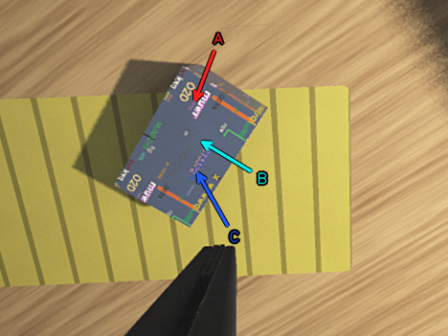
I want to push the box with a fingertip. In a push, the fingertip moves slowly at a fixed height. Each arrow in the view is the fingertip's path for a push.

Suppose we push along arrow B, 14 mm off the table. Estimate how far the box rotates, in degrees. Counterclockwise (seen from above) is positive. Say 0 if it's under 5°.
0
